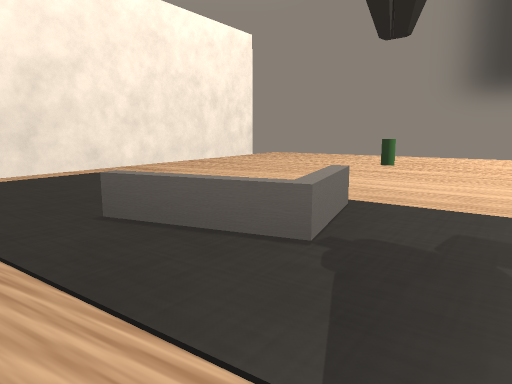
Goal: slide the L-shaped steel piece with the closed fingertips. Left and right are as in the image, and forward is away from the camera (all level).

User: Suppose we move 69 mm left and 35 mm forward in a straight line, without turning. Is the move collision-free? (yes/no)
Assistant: yes
